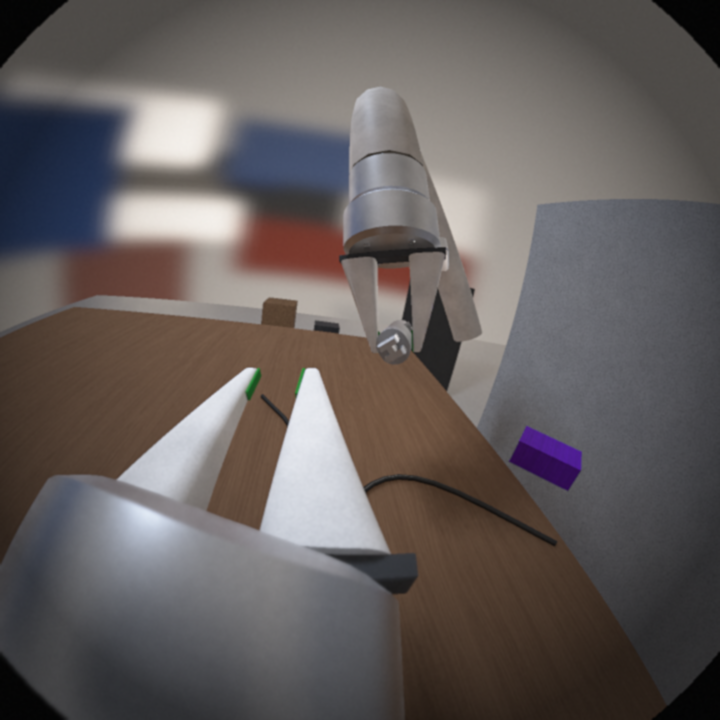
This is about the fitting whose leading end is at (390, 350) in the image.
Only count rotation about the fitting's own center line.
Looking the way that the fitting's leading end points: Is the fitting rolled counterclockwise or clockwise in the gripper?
clockwise

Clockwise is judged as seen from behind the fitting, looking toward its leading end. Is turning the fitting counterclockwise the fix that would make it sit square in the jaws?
yes

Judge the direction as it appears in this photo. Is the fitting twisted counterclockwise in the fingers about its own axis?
yes

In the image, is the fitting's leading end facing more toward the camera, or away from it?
toward

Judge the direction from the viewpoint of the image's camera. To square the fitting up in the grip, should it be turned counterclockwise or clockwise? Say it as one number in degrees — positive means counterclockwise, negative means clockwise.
-28
